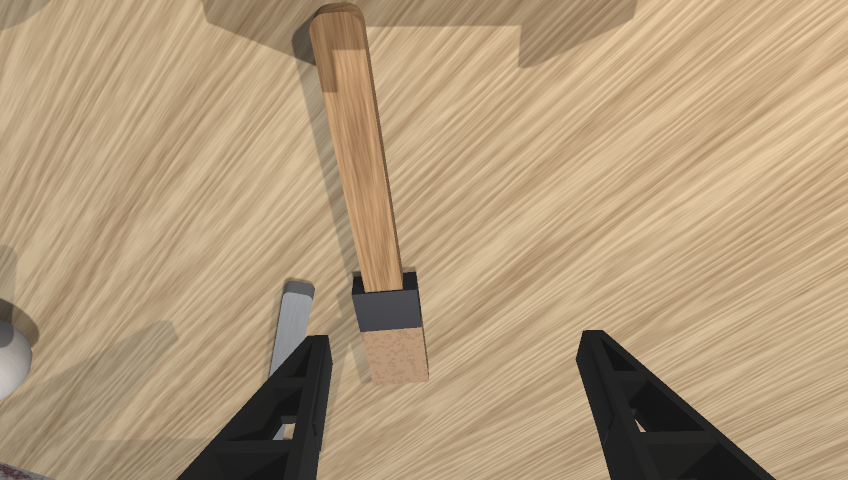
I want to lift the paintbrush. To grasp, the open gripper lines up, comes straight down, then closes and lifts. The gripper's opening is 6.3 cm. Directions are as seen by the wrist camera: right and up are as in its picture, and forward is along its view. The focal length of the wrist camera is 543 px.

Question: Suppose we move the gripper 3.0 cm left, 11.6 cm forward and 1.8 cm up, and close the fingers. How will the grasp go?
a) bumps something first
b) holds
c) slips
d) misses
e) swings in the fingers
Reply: b

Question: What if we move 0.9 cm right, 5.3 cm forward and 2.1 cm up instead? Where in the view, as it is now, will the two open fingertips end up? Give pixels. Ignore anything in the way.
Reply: [383, 259] and [563, 256]

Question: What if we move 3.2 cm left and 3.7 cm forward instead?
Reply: [249, 326] and [445, 322]
